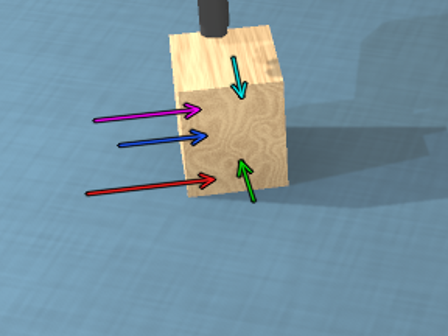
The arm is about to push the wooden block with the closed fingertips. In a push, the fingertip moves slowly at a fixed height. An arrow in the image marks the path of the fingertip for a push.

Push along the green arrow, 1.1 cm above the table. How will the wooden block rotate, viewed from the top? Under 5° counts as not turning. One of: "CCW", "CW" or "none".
none
